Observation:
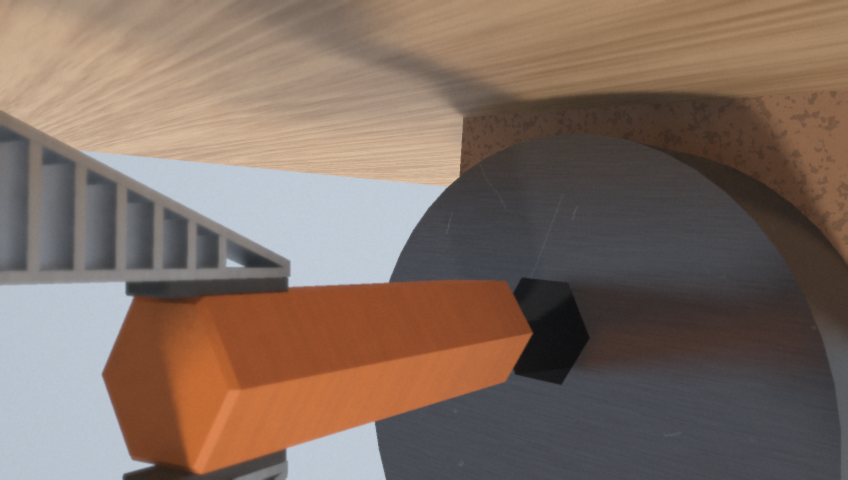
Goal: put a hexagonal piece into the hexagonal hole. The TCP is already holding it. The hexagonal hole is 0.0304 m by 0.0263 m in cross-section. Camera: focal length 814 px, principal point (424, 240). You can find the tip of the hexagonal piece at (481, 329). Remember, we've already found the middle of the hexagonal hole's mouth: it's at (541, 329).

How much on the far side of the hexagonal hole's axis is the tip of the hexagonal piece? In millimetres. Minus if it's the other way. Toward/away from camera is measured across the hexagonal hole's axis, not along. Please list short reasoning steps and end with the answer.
Tip at (481, 329), hexagonal hole at (541, 329)
Gap along the axis ≈ 17.0 mm
Pushed straight in, it lands at (523, 326)
Its miss has a component of 16.8 px further from the camera
Scale that way ≈ 3.0 px/mm
Offset = 16.8 / 3.0 = 5.6 mm
Answer: 5.6
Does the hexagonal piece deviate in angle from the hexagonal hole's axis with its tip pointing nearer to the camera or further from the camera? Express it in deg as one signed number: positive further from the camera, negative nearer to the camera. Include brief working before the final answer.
If it were straight, the hexagonal piece would be seen about 42° from end-on
It's seen about 27° from end-on
Its tail end leans 42 - 27 = 15° nearer to the camera, so its tip points further from the camera
Answer: 15
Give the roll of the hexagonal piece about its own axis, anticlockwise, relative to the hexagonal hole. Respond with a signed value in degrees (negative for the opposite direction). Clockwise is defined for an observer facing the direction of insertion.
4
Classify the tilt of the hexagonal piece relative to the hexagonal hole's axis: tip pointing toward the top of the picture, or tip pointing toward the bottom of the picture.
Up
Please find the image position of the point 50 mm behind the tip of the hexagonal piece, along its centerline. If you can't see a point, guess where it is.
(369, 347)
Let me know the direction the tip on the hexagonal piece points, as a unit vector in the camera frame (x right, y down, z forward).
[0.51, 0.02, 0.86]
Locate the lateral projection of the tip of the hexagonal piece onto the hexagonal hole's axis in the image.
(499, 332)
